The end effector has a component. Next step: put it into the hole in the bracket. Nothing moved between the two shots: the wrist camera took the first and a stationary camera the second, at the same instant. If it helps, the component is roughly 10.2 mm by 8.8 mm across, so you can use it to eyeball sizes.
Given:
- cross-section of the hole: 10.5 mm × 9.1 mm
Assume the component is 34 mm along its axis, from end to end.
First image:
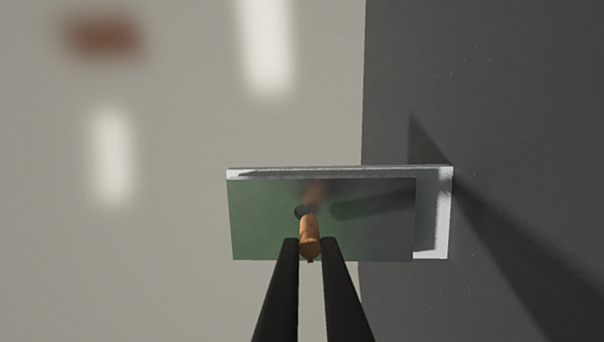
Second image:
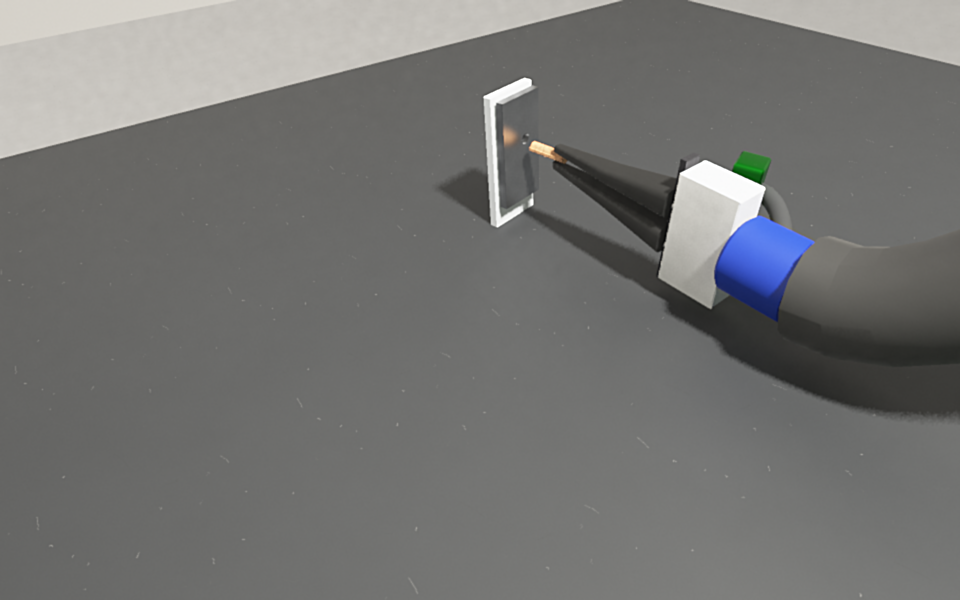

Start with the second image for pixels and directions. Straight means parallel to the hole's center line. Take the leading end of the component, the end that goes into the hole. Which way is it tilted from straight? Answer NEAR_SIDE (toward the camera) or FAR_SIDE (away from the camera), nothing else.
NEAR_SIDE

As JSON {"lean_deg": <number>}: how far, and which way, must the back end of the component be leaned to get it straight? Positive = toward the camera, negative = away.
{"lean_deg": 5}

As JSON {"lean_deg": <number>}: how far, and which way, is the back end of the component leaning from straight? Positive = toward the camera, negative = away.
{"lean_deg": -5}

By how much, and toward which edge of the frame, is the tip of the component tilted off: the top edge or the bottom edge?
2° toward the top edge

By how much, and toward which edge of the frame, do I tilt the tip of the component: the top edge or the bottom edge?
2° toward the bottom edge

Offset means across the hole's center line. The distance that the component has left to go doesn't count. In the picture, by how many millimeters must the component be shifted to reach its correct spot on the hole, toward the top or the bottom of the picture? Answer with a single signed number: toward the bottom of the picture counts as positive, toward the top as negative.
-4.4 mm

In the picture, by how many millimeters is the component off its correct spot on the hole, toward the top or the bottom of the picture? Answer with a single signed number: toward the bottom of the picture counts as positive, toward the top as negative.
+4.4 mm

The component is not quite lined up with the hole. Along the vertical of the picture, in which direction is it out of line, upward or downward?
Downward
